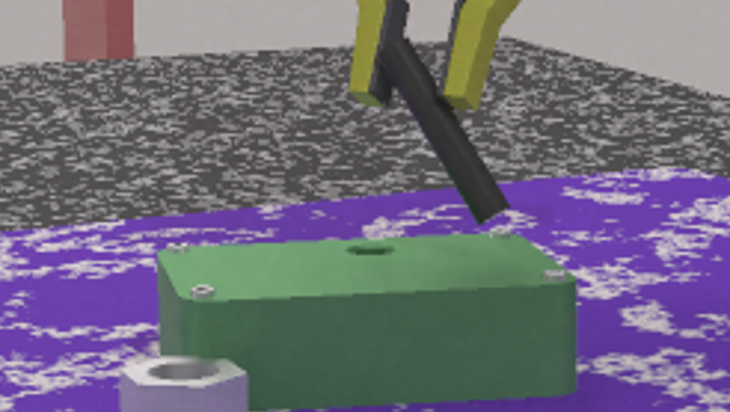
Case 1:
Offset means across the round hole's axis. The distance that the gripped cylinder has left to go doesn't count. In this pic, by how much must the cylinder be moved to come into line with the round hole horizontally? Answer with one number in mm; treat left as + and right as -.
+30.6 mm
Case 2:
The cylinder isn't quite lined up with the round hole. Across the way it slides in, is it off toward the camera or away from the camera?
toward
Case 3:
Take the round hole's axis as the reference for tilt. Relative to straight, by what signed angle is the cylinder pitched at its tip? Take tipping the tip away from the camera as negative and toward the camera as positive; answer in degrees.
+15°
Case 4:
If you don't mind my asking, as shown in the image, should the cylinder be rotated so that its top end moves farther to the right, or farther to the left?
Its top end should move 30° farther to the right.
